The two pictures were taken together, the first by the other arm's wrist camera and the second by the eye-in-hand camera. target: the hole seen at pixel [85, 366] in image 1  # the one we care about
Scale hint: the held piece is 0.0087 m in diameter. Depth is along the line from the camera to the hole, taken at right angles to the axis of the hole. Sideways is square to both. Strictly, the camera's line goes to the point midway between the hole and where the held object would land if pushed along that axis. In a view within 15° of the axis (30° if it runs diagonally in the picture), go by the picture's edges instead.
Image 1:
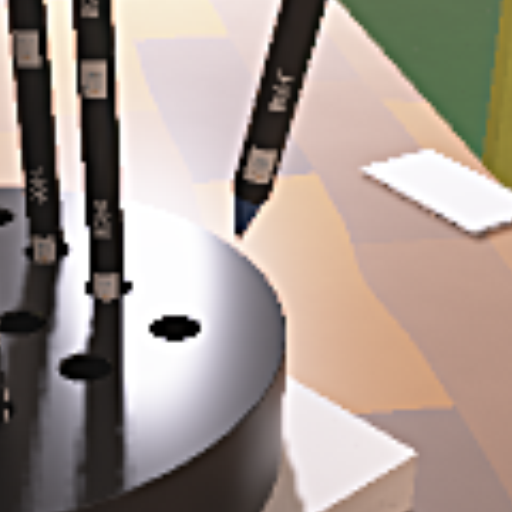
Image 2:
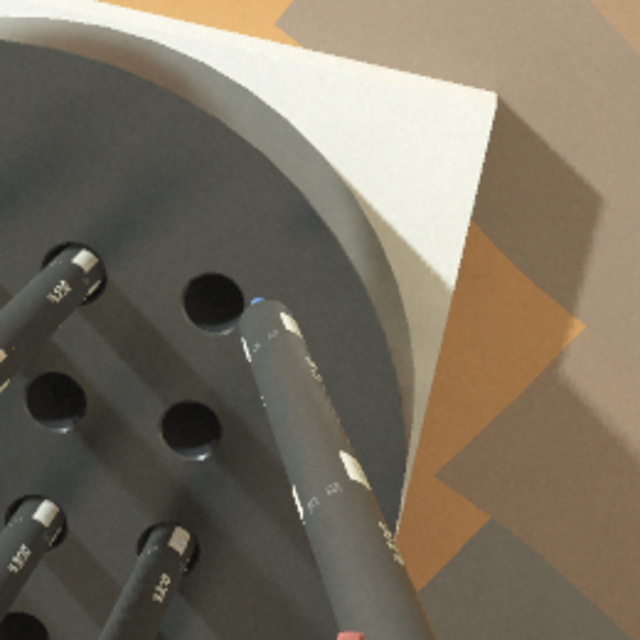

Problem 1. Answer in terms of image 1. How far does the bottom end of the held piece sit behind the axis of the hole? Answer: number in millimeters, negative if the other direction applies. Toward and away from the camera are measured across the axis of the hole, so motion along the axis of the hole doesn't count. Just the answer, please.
14.8
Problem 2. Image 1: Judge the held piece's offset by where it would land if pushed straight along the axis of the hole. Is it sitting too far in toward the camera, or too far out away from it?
Too far out away from it
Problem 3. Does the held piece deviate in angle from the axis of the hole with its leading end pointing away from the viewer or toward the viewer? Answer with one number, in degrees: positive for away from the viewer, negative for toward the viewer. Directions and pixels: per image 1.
11
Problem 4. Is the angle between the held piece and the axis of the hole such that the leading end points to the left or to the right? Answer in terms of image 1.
left
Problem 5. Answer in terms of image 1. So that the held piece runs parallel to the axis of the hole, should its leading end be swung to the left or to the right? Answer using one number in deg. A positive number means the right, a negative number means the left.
11
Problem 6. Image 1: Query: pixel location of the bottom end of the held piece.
(237, 240)
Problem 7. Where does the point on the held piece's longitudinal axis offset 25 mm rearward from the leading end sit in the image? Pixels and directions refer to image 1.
(263, 147)
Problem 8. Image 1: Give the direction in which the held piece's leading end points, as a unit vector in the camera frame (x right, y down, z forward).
[-0.27, 0.70, 0.66]
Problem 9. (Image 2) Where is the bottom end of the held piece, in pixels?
(256, 298)
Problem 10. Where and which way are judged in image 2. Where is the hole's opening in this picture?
(190, 430)
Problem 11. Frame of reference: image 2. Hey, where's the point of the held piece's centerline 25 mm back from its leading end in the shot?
(276, 351)
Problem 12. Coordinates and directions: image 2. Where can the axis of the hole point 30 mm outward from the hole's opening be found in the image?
(154, 499)
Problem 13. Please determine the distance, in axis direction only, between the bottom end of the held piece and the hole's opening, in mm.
23.0
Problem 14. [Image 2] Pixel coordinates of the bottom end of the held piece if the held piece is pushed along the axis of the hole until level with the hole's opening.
(276, 261)
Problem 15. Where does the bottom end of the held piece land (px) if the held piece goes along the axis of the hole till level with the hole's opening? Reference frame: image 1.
(236, 328)
